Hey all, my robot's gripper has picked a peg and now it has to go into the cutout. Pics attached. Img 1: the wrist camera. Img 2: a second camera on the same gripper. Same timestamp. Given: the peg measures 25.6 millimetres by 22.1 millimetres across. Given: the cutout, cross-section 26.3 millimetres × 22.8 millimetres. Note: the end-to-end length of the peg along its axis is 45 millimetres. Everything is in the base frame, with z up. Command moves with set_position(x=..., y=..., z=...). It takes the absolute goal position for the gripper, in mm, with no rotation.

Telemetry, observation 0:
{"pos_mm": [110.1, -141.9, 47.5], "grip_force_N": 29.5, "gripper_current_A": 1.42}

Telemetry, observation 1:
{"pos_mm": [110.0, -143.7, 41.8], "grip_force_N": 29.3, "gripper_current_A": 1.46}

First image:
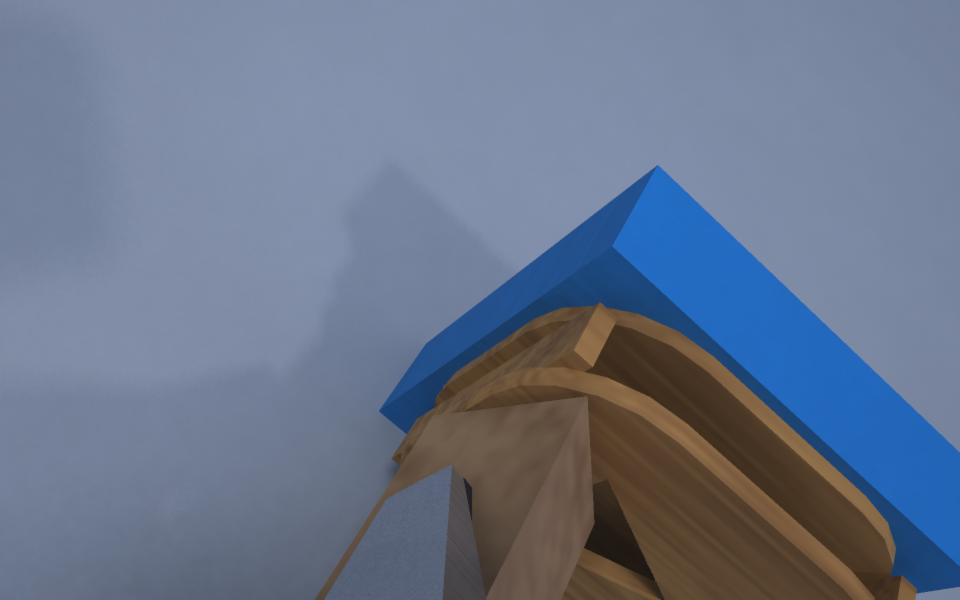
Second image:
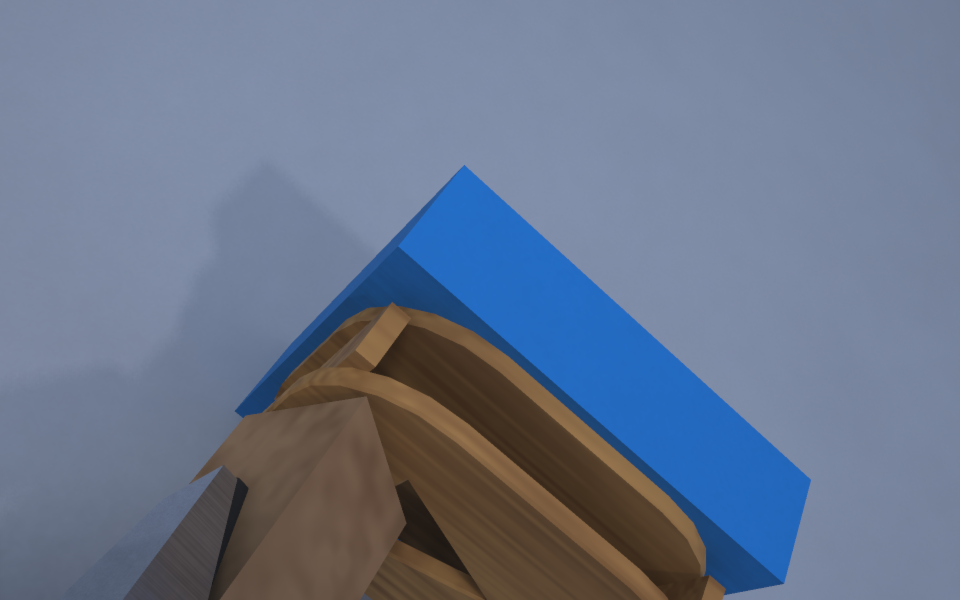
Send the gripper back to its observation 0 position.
set_position(x=110.1, y=-141.9, z=47.5)

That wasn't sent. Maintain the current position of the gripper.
set_position(x=110.0, y=-143.7, z=41.8)
